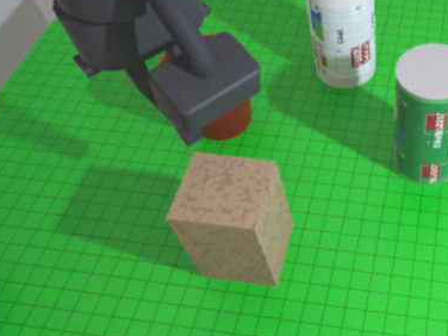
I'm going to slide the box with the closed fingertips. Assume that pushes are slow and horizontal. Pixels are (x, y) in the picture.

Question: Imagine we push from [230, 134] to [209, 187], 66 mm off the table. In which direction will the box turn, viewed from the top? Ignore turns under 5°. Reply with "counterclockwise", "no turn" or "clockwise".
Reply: counterclockwise
